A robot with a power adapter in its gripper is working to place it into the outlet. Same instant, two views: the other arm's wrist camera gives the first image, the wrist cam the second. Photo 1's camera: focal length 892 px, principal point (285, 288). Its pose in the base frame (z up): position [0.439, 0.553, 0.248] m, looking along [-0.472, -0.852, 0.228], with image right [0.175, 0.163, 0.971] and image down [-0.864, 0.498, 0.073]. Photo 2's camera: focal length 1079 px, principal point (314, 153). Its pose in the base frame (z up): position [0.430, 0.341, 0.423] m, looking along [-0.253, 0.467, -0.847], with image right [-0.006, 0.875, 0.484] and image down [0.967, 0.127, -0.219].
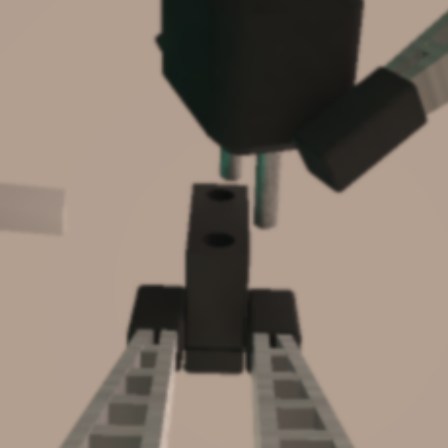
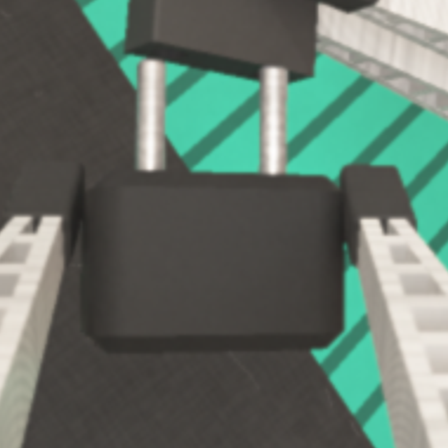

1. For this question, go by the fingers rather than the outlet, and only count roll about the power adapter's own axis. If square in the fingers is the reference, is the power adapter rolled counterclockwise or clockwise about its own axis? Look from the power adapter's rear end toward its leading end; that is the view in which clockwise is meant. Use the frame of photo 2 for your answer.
clockwise
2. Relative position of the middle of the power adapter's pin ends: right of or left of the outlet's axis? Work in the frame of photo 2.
left
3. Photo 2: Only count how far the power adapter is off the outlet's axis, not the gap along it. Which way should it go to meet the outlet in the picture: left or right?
Right
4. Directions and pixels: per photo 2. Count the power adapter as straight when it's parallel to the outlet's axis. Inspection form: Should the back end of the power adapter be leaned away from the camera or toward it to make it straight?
The back end should be leaned 3° toward the camera.
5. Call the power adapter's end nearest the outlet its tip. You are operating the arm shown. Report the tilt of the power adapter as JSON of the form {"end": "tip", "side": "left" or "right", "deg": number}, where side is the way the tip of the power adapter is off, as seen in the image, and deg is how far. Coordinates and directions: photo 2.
{"end": "tip", "side": "left", "deg": 4}
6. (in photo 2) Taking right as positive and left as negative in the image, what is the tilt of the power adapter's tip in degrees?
-4°
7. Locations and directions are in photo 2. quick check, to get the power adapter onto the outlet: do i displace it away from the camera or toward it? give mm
away from the camera, 6.4 mm
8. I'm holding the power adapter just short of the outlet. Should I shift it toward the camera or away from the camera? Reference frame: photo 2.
I should shift it away from the camera.
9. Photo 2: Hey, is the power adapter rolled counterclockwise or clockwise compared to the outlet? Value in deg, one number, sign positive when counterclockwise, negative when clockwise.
+19
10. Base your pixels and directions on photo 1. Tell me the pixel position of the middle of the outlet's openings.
(219, 216)
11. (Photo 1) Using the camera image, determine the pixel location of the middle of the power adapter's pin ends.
(247, 200)
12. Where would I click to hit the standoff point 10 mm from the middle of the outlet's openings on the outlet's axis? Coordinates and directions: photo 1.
(221, 164)
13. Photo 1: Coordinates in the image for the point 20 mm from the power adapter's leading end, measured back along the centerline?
(251, 98)
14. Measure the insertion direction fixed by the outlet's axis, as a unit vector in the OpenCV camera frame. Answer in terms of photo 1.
[-0.07, 0.87, 0.49]
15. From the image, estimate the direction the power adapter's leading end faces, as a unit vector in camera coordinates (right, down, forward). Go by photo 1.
[-0.06, 0.83, 0.56]
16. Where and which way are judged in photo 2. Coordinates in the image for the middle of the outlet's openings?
(221, 65)
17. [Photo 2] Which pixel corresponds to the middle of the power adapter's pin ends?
(213, 64)
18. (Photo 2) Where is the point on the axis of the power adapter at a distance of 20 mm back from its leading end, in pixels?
(212, 193)
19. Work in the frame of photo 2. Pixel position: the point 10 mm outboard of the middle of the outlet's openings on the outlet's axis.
(216, 126)
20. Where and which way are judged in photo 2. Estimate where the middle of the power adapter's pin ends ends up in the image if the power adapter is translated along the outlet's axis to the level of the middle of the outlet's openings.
(214, 54)
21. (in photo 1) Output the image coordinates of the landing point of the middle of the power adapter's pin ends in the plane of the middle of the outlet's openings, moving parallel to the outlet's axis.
(246, 207)
